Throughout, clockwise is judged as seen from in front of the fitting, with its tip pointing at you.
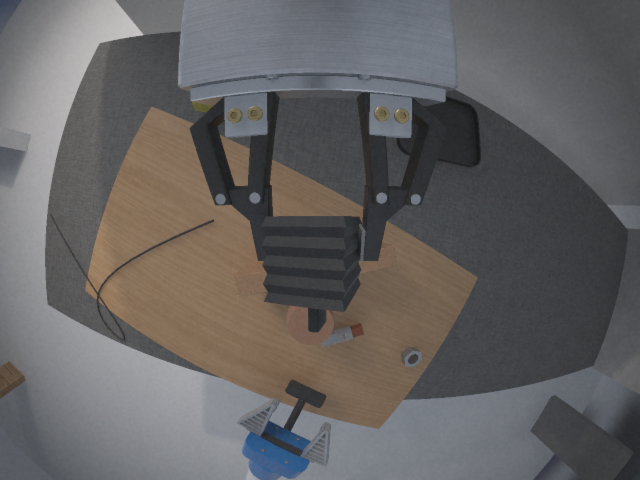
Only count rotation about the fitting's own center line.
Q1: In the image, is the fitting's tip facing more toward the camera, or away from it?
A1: away
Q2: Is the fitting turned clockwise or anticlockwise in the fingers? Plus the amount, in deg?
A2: anticlockwise, 18°
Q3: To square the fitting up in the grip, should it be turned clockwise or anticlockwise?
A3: clockwise
